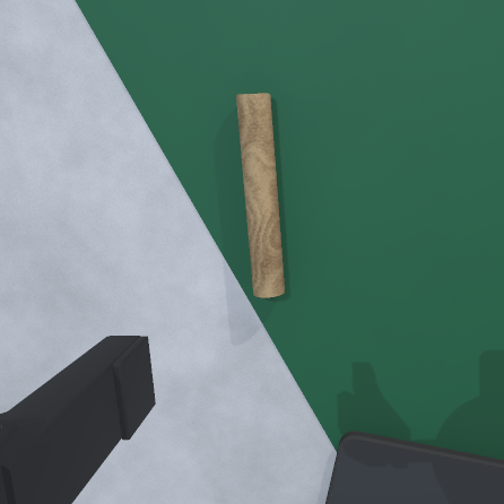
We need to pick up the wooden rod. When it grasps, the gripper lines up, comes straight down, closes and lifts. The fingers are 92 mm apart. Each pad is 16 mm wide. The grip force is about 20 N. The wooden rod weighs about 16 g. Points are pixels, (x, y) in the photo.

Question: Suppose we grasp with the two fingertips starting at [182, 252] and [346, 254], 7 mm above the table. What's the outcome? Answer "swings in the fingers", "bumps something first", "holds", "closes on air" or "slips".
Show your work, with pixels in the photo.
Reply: Way in: clear.
The fingers overlap it by 10 mm from their tips.
Width at the pads: 18 mm
Once gripped, the pads press on it head-on.
Weight: about 16 g
Center of mass: [261, 197], 32 mm horizontally from the middle of where it's gripped
The pads can hold that.
Answer: holds
